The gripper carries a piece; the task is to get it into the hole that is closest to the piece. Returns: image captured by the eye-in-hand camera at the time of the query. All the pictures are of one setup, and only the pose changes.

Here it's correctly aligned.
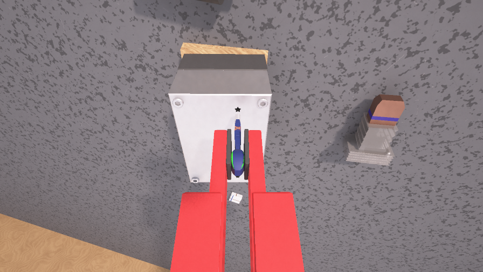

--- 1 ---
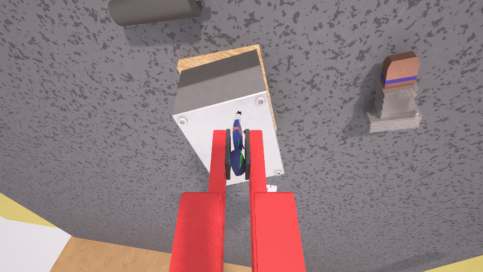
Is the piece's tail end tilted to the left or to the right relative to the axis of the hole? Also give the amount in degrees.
Left, 3.2°
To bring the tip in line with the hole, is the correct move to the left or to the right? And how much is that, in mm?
Right, 1 mm
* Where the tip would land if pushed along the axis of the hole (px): [237, 108]

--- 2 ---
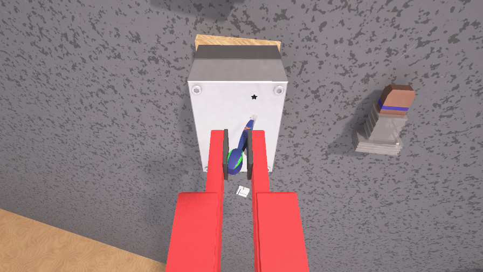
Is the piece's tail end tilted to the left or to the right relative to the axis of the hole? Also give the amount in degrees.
Left, 18.4°
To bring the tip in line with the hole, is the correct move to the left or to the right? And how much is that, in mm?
Right, 1 mm
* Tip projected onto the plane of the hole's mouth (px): [253, 101]

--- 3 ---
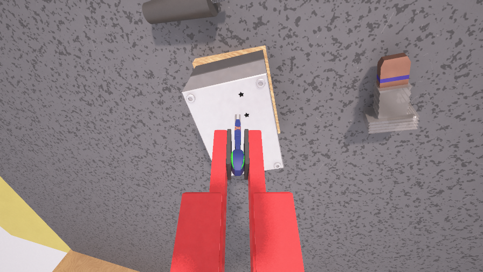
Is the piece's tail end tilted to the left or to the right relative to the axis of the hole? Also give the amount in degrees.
Right, 2.5°
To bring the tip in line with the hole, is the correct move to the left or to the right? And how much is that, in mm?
Right, 1 mm
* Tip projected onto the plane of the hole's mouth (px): [239, 94]

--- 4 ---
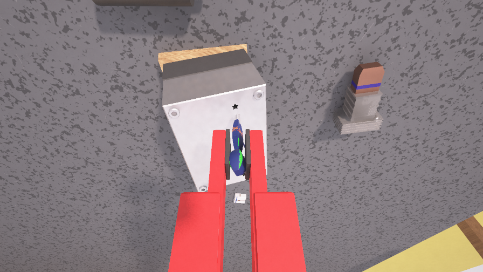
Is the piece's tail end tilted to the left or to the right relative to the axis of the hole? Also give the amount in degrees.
Left, 12.8°
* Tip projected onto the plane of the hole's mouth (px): [235, 109]

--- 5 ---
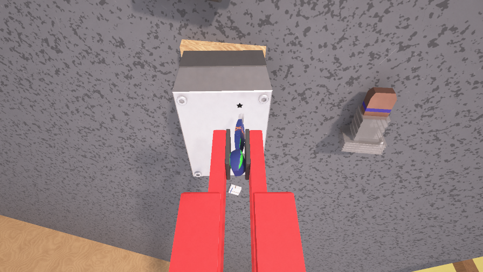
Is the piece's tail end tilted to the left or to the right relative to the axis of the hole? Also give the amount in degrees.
Left, 5.8°
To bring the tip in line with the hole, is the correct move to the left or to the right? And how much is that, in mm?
Left, 1 mm
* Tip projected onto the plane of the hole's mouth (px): [240, 103]

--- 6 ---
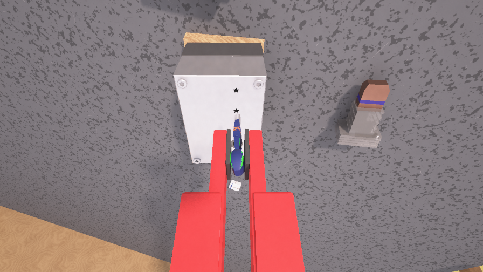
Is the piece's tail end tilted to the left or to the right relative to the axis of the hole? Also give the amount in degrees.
0.0°
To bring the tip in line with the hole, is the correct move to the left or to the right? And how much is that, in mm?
Left, 1 mm
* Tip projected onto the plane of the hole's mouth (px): [237, 91]

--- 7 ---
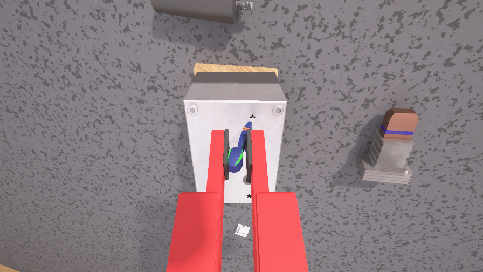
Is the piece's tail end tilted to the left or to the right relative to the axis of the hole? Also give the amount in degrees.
Left, 16.7°
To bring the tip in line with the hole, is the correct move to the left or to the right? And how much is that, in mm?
0 mm
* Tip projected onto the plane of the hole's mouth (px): [252, 117]
